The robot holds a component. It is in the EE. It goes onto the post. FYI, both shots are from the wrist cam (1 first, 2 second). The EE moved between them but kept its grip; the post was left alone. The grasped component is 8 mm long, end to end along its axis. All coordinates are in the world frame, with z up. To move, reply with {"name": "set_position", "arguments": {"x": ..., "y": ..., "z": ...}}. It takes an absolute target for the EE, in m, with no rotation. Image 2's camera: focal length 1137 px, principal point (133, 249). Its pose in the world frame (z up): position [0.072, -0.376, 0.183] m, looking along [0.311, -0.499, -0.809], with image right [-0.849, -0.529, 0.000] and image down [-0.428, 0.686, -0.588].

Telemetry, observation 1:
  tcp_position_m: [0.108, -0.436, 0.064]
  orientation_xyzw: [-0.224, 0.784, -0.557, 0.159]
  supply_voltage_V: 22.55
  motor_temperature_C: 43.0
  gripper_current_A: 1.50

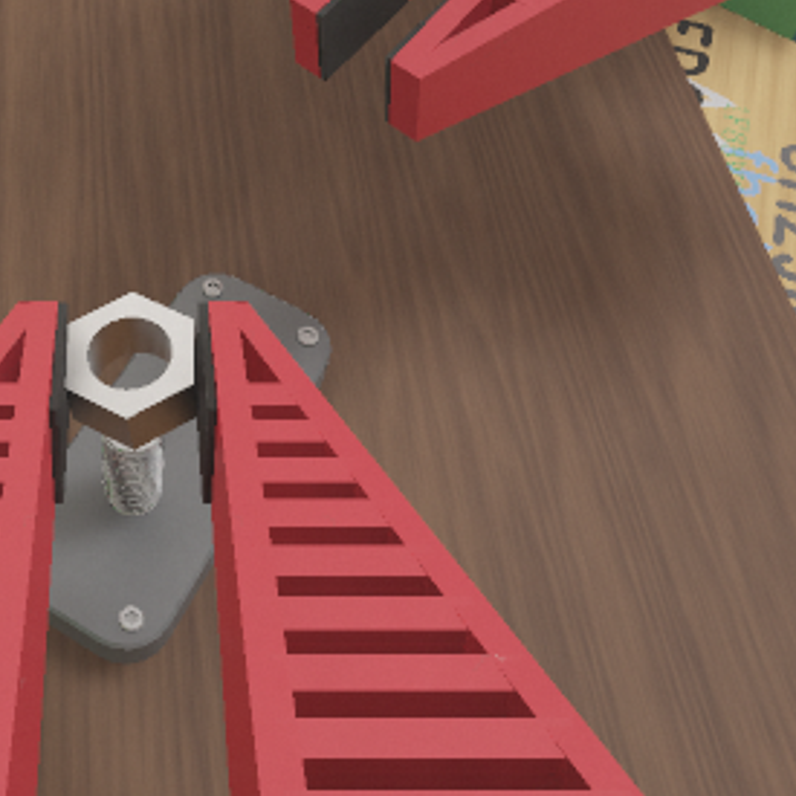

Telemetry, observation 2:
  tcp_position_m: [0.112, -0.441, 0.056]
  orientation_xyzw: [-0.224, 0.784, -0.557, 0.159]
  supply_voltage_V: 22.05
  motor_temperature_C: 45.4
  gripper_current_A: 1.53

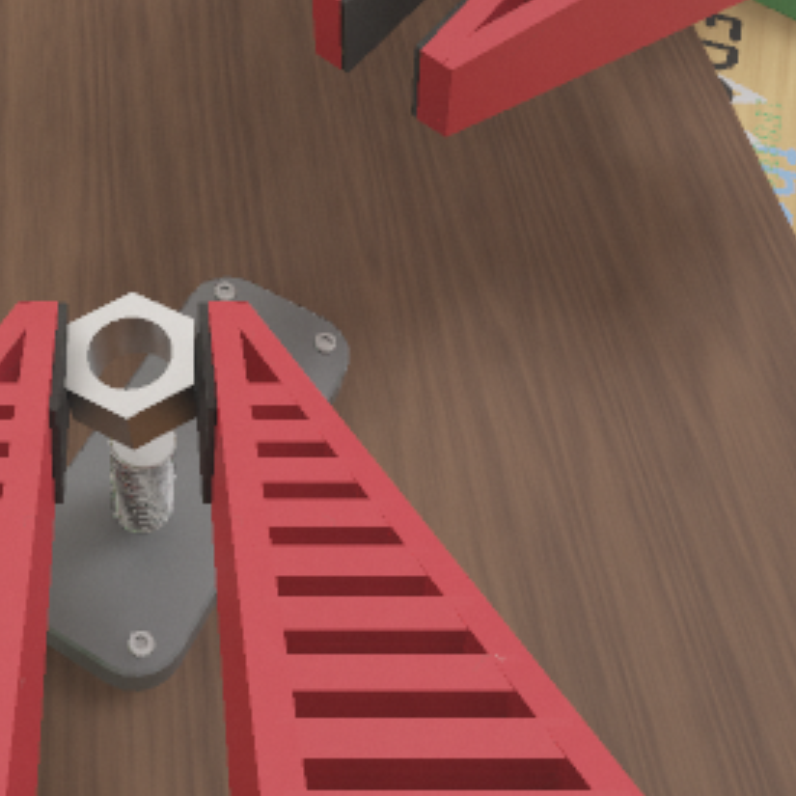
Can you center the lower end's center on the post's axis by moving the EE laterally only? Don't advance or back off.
{"name": "set_position", "arguments": {"x": 0.112, "y": -0.443, "z": 0.056}}
